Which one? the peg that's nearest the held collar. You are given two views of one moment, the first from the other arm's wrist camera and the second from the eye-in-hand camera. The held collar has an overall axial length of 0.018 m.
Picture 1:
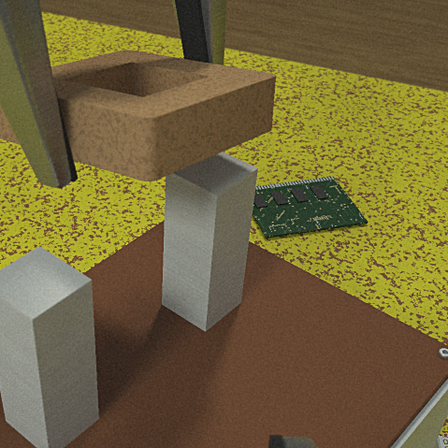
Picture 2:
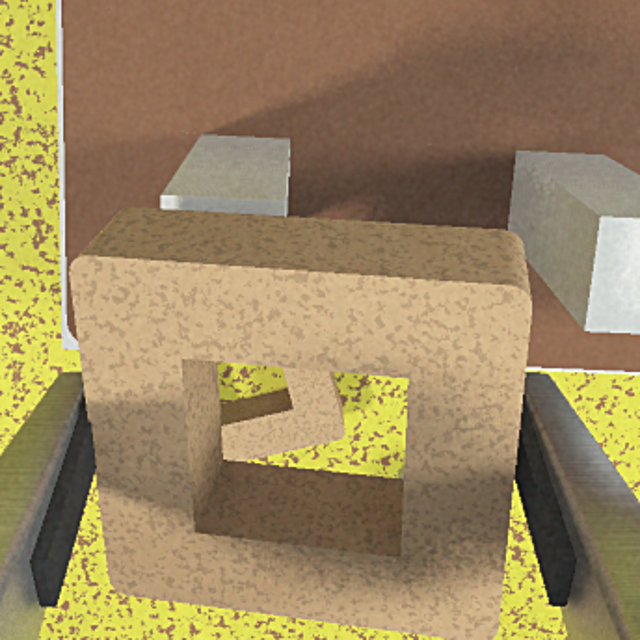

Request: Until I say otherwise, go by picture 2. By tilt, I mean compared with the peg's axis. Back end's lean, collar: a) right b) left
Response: b
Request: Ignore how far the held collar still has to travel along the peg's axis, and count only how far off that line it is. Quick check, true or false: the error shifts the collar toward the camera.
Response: False
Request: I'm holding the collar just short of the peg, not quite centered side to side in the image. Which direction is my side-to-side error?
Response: Rightward.
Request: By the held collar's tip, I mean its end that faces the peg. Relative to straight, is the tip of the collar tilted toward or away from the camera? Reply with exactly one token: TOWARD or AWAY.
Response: TOWARD
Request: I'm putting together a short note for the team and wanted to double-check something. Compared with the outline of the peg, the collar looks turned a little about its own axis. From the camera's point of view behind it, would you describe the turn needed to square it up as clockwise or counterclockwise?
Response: Clockwise
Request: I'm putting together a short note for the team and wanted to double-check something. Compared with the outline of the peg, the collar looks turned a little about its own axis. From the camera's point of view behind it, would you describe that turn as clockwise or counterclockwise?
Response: Counterclockwise
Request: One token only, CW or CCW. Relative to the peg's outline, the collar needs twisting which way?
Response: CW
